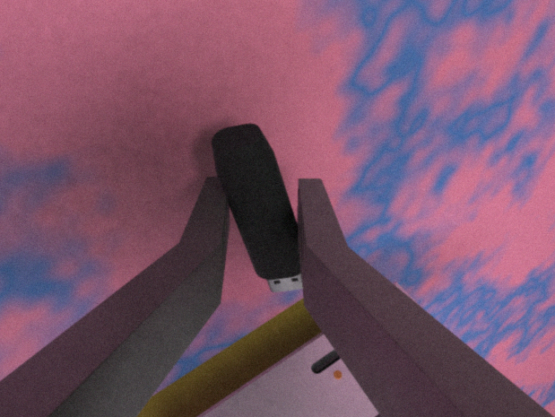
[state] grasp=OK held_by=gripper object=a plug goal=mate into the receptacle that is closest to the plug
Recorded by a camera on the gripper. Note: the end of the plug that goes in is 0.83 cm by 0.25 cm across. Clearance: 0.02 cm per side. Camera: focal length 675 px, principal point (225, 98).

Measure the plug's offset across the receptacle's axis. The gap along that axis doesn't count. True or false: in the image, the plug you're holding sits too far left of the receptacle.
True
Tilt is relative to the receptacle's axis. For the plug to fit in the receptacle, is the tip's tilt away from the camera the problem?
No
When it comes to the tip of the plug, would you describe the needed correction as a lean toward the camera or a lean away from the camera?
Away
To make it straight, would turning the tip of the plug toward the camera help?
No
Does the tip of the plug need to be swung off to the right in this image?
No.
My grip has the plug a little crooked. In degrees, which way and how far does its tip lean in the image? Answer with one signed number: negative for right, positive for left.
-9°
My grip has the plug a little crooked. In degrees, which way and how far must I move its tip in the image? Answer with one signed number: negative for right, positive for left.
9°
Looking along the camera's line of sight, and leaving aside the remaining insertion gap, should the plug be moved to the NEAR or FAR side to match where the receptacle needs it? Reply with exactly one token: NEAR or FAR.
FAR
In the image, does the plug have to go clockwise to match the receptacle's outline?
No.
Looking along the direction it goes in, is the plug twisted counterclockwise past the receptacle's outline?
No.
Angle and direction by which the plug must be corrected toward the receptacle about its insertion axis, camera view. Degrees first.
34° counterclockwise
